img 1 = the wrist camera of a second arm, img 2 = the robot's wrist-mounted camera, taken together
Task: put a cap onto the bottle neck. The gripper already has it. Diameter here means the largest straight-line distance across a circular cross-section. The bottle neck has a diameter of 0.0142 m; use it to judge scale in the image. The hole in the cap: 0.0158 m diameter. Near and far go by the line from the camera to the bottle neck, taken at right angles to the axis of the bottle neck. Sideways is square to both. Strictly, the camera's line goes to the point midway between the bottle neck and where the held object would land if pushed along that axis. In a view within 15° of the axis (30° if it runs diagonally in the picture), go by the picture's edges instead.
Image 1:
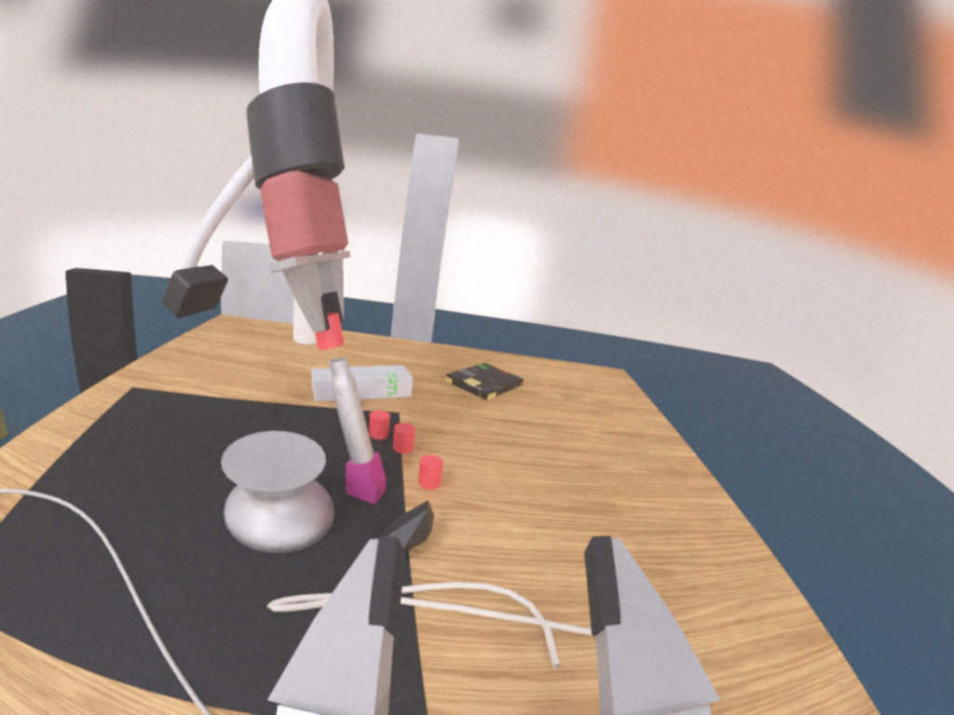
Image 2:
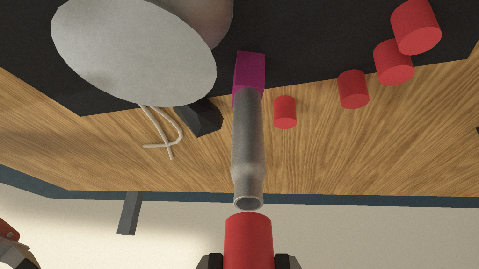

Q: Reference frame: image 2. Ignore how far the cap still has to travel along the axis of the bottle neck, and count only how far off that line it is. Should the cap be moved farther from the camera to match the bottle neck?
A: Yes
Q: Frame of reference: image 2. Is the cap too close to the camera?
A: Yes.
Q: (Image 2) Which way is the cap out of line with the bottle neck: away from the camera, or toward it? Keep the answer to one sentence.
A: It is out of line toward the camera.
